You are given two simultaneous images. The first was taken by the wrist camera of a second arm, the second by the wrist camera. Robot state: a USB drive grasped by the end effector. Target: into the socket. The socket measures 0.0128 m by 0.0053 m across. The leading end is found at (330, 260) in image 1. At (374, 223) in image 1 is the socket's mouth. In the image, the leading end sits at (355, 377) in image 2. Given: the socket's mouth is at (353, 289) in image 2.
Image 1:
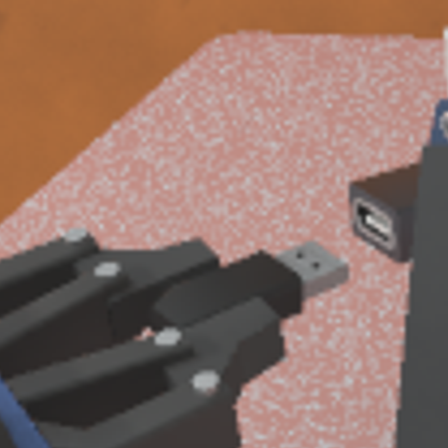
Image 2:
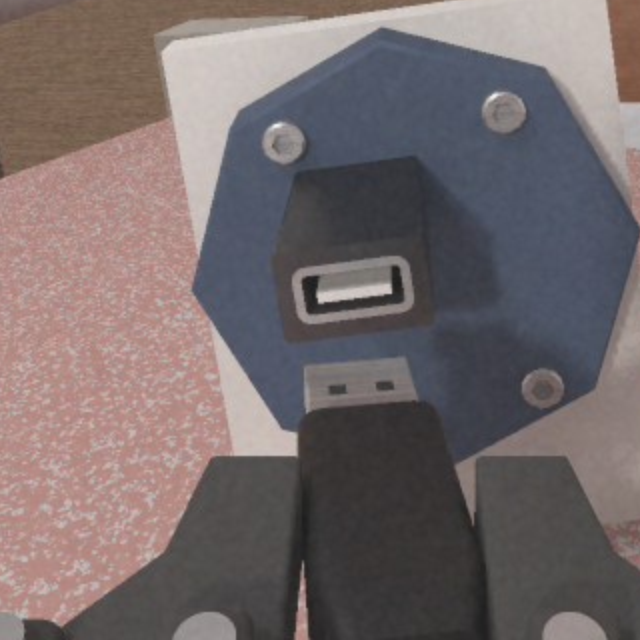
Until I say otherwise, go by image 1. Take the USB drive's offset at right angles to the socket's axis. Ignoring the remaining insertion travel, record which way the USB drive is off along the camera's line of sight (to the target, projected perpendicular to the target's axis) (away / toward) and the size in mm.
Away, 2.4 mm

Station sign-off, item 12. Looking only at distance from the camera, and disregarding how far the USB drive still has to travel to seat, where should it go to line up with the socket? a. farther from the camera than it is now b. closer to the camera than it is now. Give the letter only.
b

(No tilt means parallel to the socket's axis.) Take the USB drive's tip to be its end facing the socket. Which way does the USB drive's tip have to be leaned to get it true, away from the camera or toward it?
Toward

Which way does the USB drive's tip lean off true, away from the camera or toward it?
Away

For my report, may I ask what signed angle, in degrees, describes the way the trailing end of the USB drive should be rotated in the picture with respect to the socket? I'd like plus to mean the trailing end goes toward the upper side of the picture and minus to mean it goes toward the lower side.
+4.3°

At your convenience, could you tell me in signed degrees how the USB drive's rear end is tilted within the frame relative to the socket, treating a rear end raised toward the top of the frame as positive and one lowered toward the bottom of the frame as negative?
-4.3°

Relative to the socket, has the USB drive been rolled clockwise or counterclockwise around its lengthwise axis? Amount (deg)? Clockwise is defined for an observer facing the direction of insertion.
8.3 degrees clockwise

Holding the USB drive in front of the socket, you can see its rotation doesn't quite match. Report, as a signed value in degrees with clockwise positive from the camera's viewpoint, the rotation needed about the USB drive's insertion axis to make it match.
-8.3 degrees

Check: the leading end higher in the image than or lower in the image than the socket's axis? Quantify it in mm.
4.5 mm lower

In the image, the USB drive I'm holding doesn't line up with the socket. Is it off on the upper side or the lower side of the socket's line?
lower

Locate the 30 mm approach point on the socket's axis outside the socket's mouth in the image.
(243, 264)

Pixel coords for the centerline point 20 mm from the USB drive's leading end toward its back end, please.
(250, 294)

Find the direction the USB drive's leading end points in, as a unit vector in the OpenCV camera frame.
[0.73, -0.32, 0.60]

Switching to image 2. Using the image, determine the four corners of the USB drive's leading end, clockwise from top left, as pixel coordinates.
(304, 363), (406, 355), (406, 391), (304, 400)

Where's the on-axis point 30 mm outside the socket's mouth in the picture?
(338, 445)

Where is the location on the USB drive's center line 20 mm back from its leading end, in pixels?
(377, 496)

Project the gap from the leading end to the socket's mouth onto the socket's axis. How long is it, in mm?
10.9 mm

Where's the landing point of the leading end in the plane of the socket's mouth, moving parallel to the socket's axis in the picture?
(359, 327)

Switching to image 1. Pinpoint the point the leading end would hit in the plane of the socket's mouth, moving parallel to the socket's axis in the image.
(376, 245)
